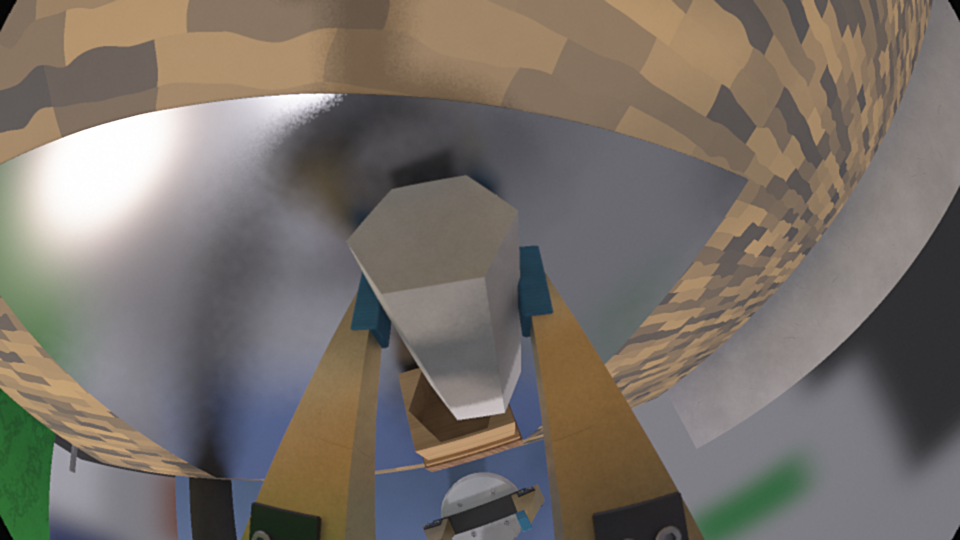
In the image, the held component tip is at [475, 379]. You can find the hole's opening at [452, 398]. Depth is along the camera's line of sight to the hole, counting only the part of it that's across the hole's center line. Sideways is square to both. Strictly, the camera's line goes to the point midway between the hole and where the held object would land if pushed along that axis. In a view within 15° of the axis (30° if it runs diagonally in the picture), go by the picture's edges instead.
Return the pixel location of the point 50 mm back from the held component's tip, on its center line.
[455, 313]
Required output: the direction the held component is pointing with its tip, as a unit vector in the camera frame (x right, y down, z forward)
[0.10, 0.64, 0.77]
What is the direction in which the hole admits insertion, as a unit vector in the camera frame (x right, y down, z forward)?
[0.08, 0.64, 0.76]
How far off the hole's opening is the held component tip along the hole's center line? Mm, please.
12.0 mm
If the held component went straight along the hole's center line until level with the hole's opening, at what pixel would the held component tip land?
[478, 389]
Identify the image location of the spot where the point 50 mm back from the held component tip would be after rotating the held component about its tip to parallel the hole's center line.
[458, 312]
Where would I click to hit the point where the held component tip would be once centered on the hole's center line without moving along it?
[448, 388]
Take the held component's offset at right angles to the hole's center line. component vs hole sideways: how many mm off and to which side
12.0 mm, right
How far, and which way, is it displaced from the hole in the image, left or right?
12.0 mm right
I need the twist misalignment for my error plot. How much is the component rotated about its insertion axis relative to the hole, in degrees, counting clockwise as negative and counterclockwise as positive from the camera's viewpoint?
-10°
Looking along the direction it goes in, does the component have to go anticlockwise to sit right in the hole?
Yes
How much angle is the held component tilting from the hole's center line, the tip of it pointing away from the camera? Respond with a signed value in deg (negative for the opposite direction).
0
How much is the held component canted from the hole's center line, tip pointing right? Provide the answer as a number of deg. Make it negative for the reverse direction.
1
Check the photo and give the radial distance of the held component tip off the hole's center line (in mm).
12.0 mm
